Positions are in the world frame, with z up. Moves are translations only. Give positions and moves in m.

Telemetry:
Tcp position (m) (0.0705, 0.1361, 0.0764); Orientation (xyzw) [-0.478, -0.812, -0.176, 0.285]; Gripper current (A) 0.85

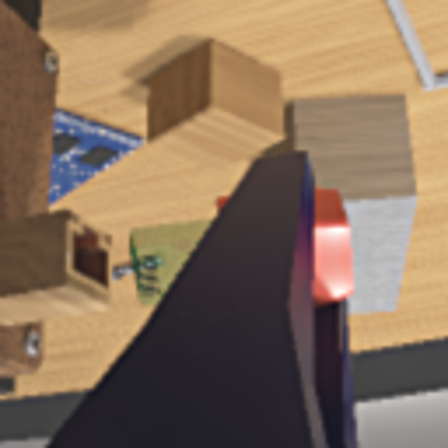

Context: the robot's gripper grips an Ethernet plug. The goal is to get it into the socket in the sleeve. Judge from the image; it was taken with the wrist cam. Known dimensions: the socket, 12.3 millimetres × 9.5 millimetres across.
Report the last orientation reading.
[-0.478, -0.812, -0.176, 0.285]
